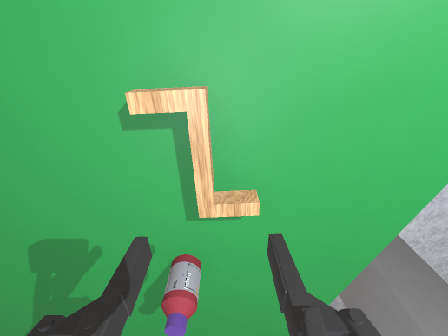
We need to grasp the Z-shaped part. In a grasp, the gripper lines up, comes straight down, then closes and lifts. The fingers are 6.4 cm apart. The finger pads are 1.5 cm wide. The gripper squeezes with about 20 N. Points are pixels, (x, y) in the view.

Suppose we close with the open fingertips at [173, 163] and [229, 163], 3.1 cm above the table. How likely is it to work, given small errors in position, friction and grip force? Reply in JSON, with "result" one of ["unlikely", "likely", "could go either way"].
{"result": "could go either way"}
